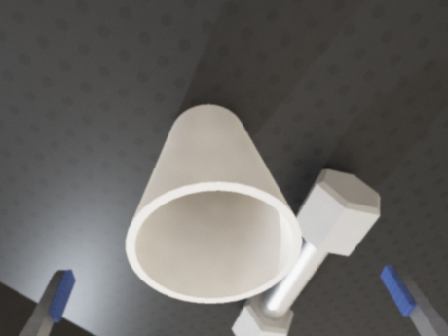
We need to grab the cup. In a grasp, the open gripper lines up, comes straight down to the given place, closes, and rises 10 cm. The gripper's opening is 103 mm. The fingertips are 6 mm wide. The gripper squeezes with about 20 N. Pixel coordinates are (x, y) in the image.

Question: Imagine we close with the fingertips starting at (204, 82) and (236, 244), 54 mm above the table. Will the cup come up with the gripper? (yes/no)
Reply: yes
